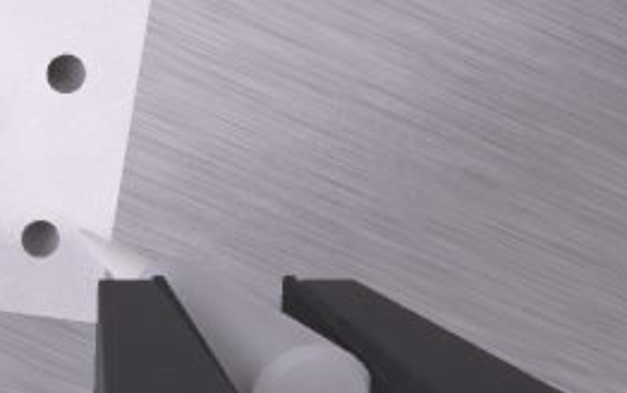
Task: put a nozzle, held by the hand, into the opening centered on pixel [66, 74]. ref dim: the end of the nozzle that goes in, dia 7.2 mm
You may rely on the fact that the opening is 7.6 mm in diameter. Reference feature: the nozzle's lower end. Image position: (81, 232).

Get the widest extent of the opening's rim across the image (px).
40 px
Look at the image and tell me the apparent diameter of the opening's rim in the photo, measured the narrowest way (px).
39 px
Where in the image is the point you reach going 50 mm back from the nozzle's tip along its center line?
(172, 301)
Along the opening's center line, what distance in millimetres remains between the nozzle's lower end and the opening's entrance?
Unclear from nearly end-on: roughly 11 to 34 mm. A side view would help.
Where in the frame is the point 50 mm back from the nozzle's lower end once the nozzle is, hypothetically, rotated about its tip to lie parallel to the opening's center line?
(133, 315)
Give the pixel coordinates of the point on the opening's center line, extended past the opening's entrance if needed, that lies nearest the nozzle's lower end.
(86, 86)
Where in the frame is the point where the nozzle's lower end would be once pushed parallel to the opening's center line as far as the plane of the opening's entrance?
(61, 201)
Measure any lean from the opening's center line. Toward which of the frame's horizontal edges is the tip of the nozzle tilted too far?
Toward the bottom edge
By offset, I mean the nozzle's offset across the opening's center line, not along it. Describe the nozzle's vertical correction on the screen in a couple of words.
Move it up
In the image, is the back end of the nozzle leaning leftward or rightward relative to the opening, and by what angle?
Rightward, 5.7°
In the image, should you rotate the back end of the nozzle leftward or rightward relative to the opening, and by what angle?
Leftward, 5.7°
